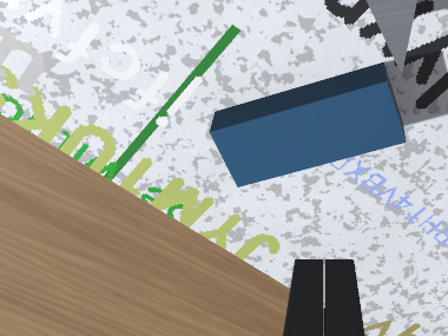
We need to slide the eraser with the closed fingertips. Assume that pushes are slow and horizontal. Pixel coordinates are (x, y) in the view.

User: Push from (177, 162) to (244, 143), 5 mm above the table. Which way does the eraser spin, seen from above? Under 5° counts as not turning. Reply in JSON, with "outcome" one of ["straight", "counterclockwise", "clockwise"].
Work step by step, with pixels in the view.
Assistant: In the view, it goes mostly right.
The center of mass is at (308, 126).
The push's line passes through the center of mass.
Pushing right, through the center of mass, slides it with almost no turn.
Answer: {"outcome": "straight"}
